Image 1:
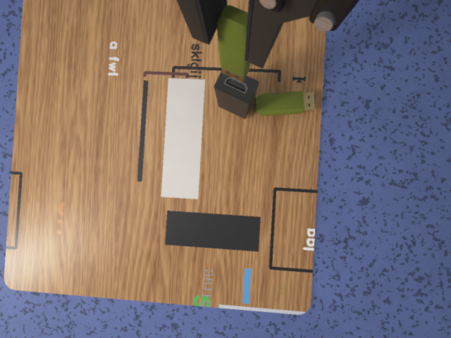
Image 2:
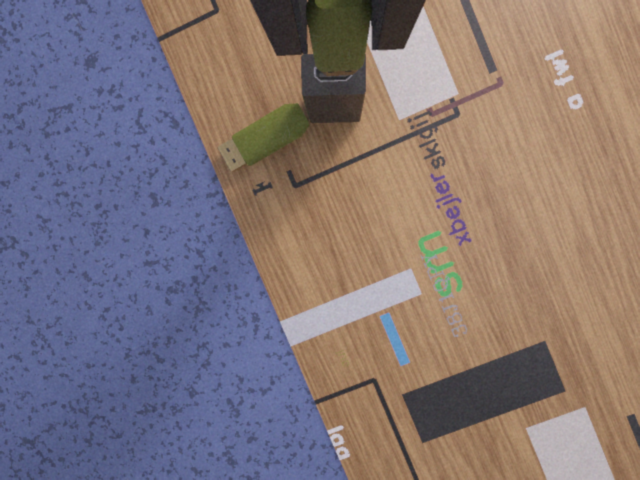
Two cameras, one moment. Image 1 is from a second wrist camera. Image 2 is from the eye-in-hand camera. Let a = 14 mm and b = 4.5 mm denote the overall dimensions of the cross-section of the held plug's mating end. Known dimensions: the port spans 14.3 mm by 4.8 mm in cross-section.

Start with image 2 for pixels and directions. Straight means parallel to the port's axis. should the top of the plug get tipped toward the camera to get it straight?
no

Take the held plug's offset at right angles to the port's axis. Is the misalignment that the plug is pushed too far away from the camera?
No

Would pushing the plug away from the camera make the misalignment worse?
No

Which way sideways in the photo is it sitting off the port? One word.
right

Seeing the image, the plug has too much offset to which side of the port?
The right

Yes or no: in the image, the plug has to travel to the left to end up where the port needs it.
Yes
